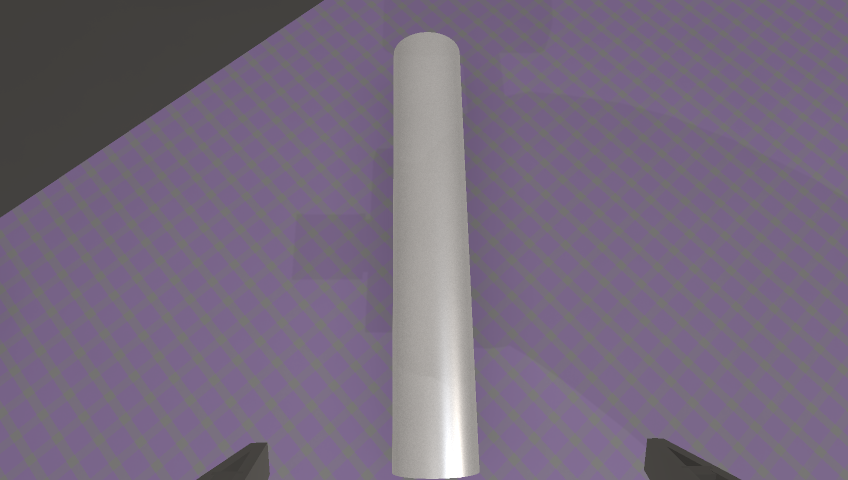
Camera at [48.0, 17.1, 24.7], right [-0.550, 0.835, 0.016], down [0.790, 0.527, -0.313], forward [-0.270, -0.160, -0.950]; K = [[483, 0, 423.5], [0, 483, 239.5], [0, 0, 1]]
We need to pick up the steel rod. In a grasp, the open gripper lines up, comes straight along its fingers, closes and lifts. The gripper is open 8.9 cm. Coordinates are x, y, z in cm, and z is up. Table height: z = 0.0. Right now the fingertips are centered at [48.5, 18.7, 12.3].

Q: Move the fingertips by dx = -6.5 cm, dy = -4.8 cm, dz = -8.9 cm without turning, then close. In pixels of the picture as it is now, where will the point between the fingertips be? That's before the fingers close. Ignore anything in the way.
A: [429, 245]

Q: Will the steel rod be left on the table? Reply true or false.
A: true
